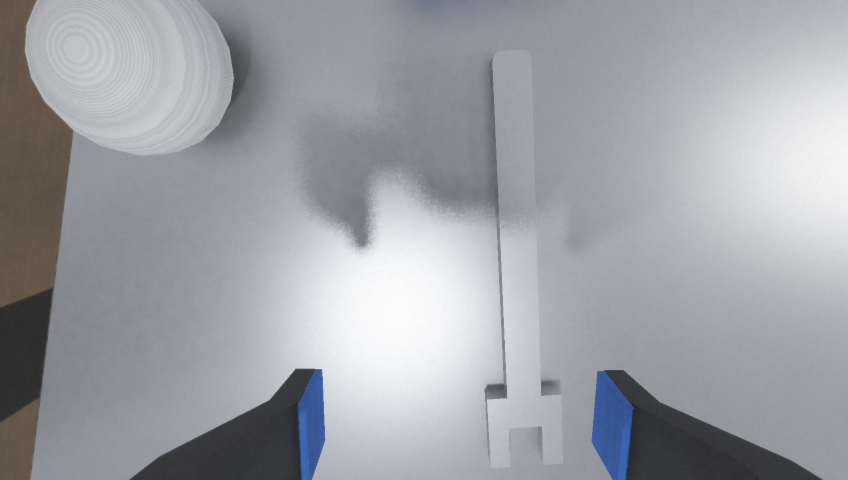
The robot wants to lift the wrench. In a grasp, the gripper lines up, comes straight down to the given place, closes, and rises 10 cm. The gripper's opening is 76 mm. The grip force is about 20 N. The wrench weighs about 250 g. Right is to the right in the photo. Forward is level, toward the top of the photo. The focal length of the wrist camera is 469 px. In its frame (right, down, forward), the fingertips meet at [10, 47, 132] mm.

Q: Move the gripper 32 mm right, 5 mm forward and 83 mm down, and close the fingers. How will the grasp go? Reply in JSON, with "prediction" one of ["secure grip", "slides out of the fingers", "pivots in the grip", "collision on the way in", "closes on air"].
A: {"prediction": "secure grip"}
